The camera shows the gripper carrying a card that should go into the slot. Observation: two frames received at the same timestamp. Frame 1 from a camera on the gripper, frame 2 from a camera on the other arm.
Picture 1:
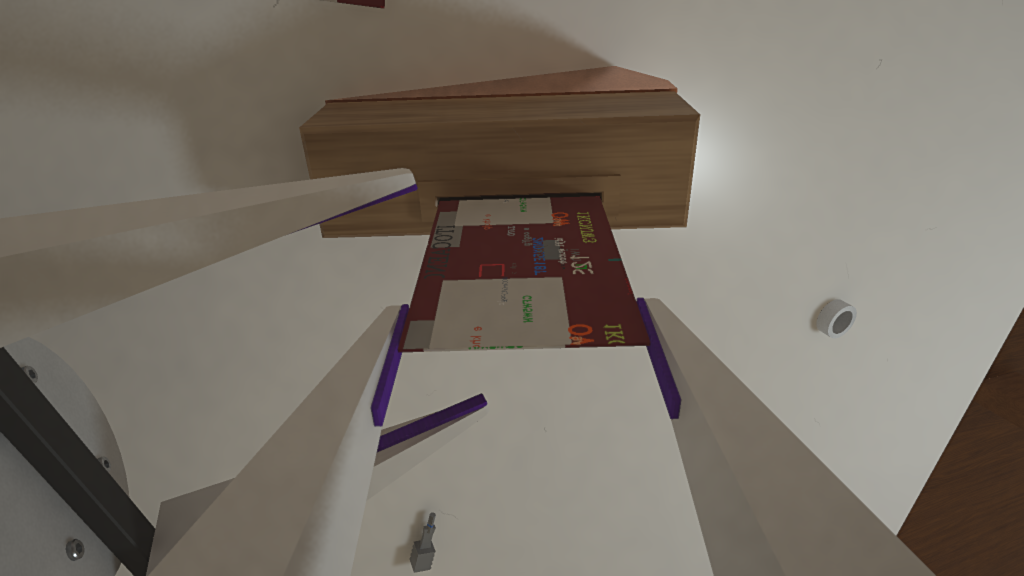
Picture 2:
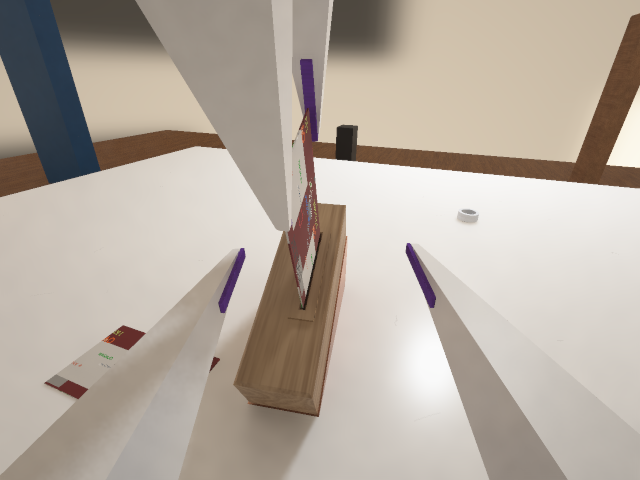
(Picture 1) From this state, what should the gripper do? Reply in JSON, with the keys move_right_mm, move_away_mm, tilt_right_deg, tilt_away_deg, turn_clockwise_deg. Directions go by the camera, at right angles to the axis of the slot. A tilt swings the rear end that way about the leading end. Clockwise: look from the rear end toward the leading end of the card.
{"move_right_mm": 0.0, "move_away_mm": 0.0, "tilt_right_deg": 0, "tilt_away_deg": 0, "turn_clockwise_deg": 0}
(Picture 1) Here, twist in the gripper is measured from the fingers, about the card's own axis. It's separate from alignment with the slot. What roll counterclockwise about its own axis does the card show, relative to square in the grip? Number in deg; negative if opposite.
0
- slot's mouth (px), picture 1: (519,199)
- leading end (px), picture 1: (519,199)
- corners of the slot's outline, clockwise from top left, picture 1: (436,198), (602,193), (602,200), (437,205)
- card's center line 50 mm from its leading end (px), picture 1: (521,269)
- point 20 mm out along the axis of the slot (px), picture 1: (520,223)
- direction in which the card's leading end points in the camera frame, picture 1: [0.00, -0.50, 0.87]
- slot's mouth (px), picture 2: (311,267)
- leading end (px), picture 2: (311,267)
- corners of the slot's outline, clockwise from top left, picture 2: (317,232), (321,232), (304,309), (299,308)
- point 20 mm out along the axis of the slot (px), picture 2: (308,246)
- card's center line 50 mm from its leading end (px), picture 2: (303,207)
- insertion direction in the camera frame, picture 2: [0.06, 0.64, 0.77]
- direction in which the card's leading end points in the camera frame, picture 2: [0.06, 0.64, 0.77]
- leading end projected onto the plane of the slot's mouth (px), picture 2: (311,267)
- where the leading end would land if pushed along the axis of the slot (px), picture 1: (519,199)
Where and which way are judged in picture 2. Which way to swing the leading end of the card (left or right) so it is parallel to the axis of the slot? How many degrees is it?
0°
